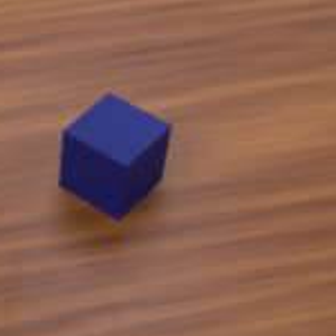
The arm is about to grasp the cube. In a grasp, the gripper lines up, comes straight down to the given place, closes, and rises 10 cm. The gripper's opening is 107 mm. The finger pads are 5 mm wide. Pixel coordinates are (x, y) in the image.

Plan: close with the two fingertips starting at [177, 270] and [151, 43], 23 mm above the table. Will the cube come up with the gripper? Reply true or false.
false
